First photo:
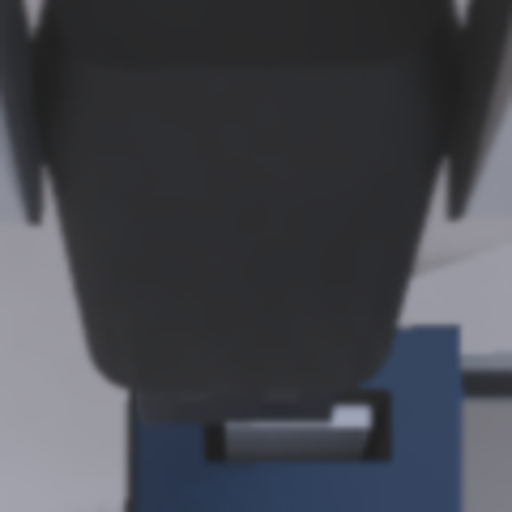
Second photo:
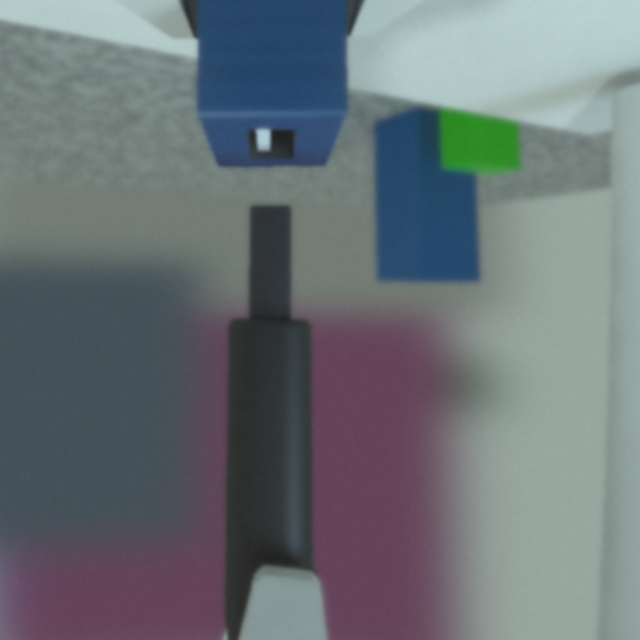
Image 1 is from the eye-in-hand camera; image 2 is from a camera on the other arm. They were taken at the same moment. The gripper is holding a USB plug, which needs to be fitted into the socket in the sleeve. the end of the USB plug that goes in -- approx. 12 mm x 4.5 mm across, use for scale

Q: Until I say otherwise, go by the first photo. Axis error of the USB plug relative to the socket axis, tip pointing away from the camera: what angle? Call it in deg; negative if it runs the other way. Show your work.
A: If it were straight, the USB plug would be seen about 19° from end-on
It's seen about 19° from end-on
Its back end leans 19 - 19 = 0°
=> 0

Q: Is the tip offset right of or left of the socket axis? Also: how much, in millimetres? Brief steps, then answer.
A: Tip at x=236, y=390, socket at x=297, y=426
Gap along the axis ≈ 7.0 mm
Pushed straight in, it lands at x=236, y=424
Its miss has a component of 60.7 px left
Scale that way ≈ 15.05 px/mm
Offset = 60.7 / 15.05 = 4.0 mm
=> Left, 4.0 mm

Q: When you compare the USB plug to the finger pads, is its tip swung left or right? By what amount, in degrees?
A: 0 deg
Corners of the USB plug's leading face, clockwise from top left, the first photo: x=142, y=356, x=333, y=355, x=333, y=425, x=140, y=425
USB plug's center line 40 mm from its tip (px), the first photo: x=244, y=60
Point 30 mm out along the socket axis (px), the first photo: x=319, y=241
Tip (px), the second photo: x=270, y=213
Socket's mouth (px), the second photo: x=271, y=145
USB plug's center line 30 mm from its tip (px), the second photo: x=269, y=488
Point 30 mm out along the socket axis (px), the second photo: x=271, y=427
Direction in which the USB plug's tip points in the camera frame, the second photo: [0.02, -0.99, 0.16]
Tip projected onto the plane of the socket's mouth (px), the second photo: x=270, y=154
